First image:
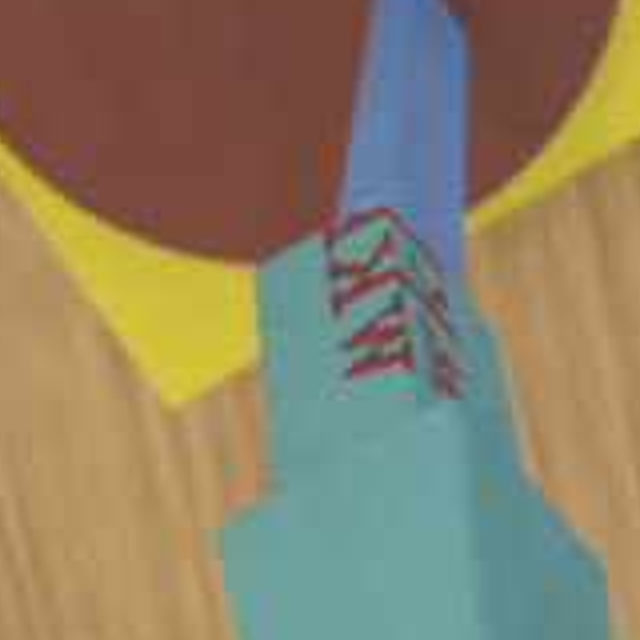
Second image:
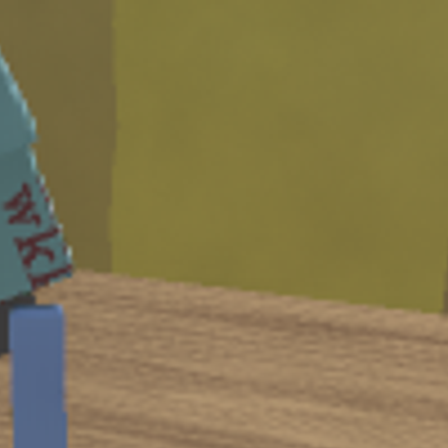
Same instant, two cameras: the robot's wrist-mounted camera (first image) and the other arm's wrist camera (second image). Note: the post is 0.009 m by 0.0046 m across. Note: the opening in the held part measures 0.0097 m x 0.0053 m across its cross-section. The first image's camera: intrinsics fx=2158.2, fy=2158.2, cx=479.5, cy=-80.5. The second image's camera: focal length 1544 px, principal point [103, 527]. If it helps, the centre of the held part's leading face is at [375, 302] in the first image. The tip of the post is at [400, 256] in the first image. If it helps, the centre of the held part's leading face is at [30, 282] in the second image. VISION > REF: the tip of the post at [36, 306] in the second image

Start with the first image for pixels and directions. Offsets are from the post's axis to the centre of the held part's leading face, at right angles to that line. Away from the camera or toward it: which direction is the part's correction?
Toward the camera.
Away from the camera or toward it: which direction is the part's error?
Away from the camera.
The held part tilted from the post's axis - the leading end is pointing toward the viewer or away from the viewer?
toward
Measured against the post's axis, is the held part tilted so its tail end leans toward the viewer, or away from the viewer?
away
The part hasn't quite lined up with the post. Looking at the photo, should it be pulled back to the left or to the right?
It should be pulled back to the right.
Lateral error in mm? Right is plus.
-1.4 mm
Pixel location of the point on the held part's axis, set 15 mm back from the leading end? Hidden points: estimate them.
[400, 460]
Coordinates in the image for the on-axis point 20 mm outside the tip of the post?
[388, 383]
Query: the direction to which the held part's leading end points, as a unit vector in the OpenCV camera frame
[-0.14, -0.51, 0.85]
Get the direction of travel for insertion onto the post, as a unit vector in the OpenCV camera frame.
[0.00, -0.24, 0.97]
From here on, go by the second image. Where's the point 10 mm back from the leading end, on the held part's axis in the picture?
[8, 226]
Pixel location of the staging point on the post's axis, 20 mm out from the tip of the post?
[33, 185]
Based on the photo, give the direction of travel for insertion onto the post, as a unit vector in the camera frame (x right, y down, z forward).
[0.00, 0.89, 0.45]
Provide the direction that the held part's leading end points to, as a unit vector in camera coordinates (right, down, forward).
[0.33, 0.85, 0.42]
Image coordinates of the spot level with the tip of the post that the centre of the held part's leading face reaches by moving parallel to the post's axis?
[30, 301]
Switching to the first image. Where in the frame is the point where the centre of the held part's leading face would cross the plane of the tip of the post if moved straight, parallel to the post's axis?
[377, 283]
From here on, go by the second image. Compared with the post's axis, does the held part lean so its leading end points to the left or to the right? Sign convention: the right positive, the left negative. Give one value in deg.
19
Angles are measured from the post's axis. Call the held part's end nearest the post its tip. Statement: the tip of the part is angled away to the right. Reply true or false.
true
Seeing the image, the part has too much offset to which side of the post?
The left
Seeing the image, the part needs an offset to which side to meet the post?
The right
